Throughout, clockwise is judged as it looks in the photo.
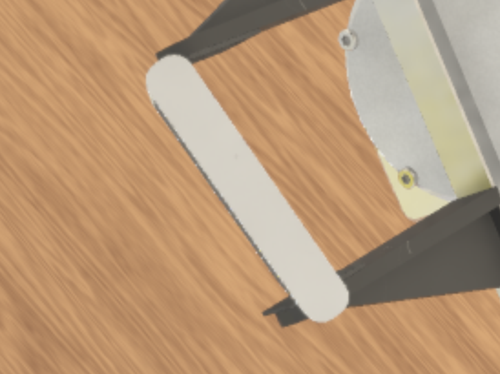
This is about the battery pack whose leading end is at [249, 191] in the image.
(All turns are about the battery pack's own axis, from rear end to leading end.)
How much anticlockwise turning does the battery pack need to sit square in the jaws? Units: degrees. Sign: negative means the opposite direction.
-11
